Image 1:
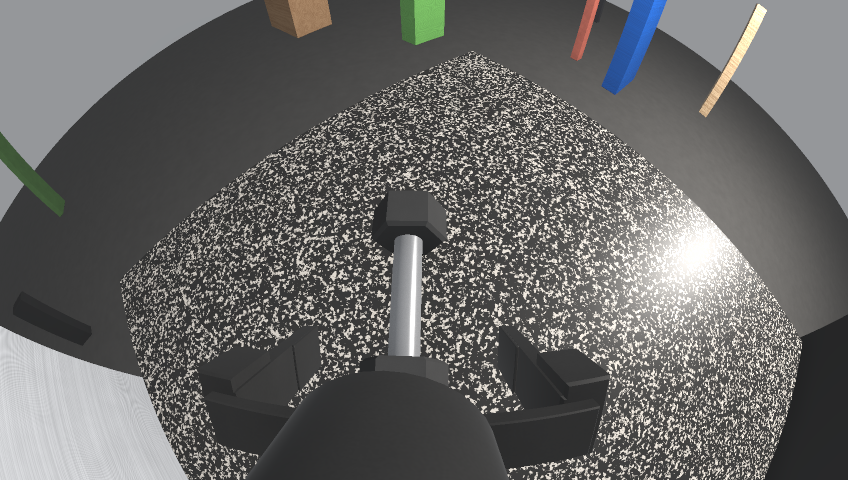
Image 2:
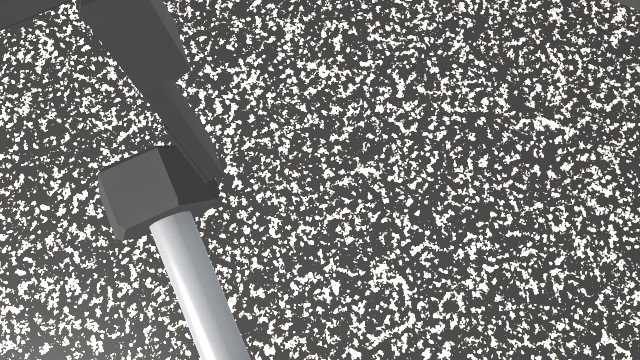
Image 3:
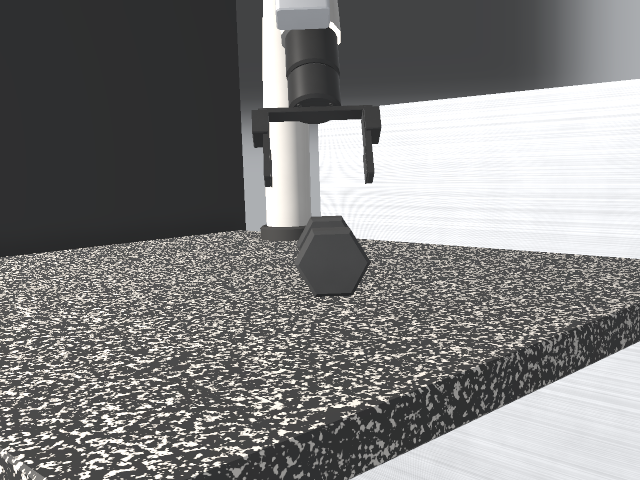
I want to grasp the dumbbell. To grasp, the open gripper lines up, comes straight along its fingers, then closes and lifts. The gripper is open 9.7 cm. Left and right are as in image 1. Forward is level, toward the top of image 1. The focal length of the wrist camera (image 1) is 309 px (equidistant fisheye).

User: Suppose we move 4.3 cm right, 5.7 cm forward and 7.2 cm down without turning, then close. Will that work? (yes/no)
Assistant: no

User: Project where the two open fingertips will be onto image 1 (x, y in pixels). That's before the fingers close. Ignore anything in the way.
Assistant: (407, 292) and (524, 289)

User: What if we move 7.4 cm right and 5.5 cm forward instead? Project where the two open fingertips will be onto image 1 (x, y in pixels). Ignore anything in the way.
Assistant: (451, 255) and (596, 252)

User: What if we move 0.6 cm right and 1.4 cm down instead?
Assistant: (336, 350) and (503, 349)
